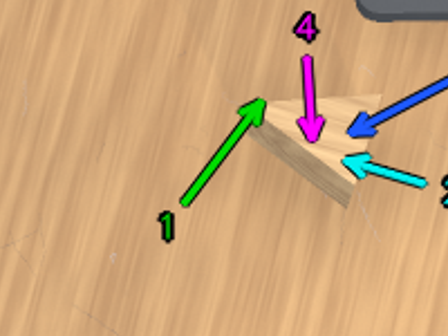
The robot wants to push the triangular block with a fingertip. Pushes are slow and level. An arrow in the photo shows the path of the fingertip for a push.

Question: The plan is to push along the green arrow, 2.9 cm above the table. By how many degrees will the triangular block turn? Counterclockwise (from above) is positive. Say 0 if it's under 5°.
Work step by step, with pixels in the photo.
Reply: The push goes from (184, 202) to (260, 103).
In the photo, it goes mostly up.
The center of mass is at (324, 143). Projected to the push's height, it's at (325, 137).
The push's line passes left of the center of mass.
Pushing up, left of the center of mass, turns it clockwise.
Answer: -19
